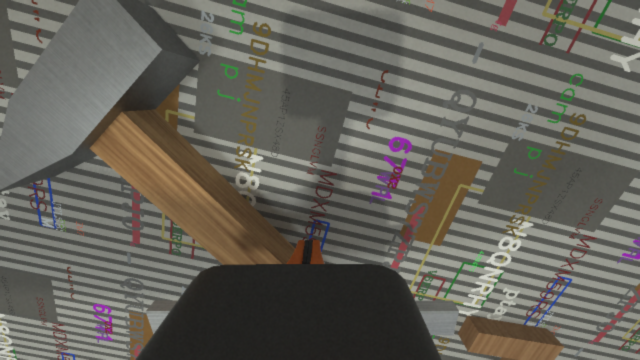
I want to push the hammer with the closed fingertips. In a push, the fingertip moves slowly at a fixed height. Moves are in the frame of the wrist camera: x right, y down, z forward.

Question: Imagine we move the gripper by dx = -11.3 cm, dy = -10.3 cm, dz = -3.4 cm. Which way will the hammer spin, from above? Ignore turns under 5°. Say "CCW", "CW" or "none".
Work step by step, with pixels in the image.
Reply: The push goes from (309, 243) to (62, 42).
In the image, it goes mostly left.
The center of mass is at (118, 119).
The push's line passes above the center of mass.
Pushing left, above the center of mass, turns it counterclockwise.
Answer: CCW

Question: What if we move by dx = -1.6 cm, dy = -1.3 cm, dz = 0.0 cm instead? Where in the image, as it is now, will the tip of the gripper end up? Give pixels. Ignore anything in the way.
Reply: (283, 222)
